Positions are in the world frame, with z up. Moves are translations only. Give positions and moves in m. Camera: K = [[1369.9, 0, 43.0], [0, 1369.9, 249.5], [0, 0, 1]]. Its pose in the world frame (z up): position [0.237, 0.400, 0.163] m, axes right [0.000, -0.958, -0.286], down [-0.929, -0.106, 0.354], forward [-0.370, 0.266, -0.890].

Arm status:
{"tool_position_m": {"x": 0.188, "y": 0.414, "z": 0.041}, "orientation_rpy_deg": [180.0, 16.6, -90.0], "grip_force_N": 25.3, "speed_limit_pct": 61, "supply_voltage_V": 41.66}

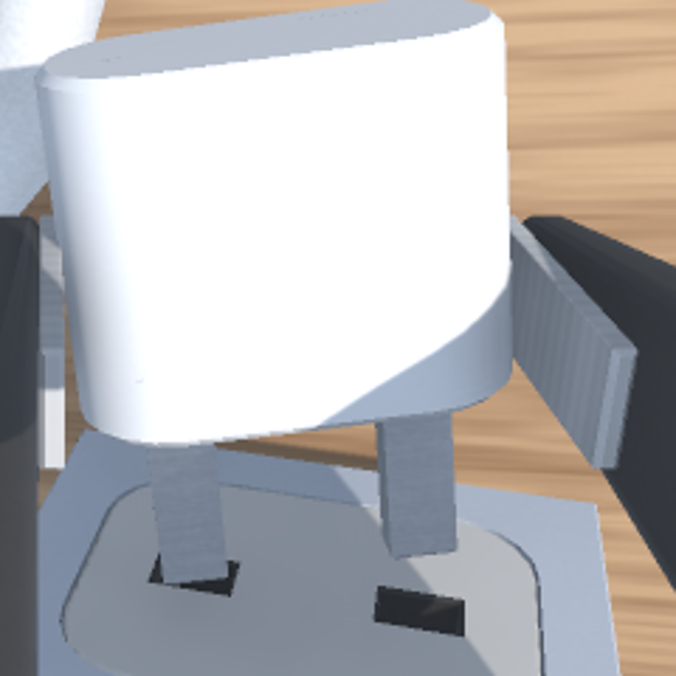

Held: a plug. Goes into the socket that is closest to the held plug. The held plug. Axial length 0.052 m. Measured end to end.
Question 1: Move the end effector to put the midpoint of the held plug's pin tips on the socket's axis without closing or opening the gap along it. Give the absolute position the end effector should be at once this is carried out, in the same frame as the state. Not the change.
{"x": 0.188, "y": 0.414, "z": 0.041}

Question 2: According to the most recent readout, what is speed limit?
61%
